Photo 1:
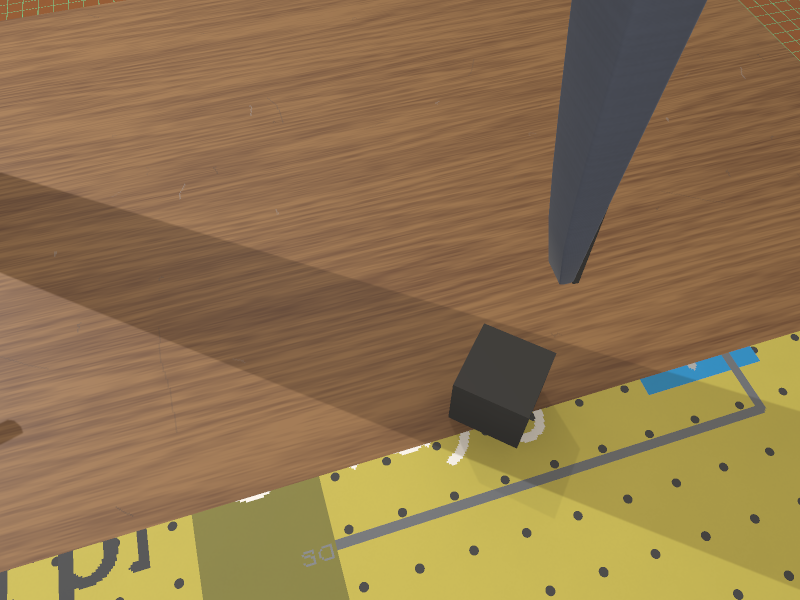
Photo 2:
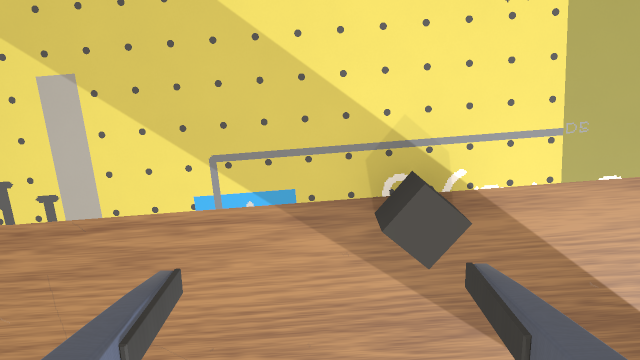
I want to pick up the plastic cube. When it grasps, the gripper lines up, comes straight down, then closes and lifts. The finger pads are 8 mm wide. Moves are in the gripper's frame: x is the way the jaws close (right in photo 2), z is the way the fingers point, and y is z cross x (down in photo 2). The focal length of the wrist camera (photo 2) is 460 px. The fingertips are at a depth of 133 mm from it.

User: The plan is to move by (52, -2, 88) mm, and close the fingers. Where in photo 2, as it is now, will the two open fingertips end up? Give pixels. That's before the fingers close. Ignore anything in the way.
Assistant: (345, 193) and (518, 189)

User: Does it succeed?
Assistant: No.
